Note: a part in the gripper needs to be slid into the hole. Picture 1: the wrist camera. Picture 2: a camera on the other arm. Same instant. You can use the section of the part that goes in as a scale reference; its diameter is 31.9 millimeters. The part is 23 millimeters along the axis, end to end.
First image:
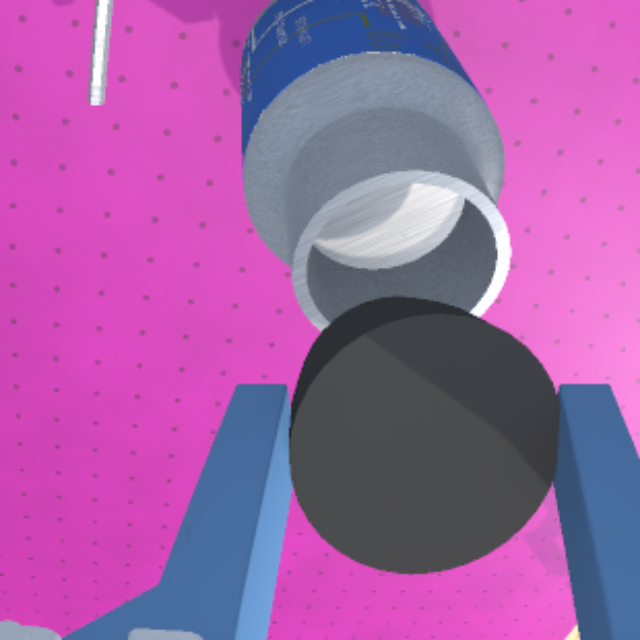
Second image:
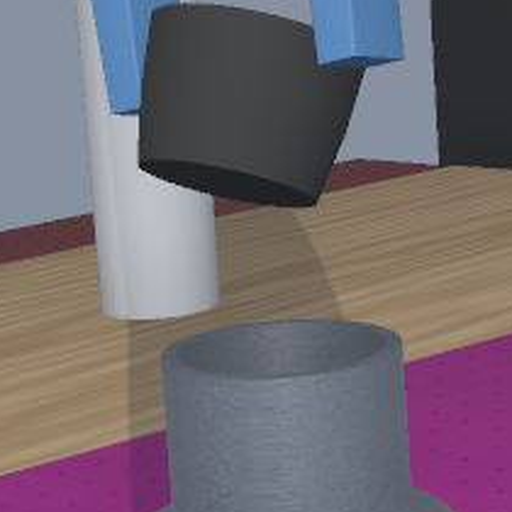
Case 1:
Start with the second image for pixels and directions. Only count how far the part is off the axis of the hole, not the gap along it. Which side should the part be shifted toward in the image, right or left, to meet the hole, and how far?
Right, 6.4 mm

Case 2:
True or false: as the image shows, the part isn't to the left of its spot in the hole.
False

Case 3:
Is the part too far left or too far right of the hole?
left

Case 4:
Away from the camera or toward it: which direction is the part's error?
Away from the camera.

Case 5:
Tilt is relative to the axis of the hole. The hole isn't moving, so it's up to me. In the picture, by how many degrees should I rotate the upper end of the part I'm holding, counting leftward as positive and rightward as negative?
16°

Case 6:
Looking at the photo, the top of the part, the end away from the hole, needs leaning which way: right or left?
left

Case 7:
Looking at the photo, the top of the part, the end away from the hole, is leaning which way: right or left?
right

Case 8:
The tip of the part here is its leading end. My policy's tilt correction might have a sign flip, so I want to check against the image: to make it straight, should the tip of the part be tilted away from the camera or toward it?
The tip should be tilted away from the camera.

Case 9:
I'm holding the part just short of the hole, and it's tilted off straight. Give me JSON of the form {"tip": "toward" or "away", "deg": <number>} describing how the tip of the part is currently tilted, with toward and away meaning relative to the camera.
{"tip": "toward", "deg": 18}
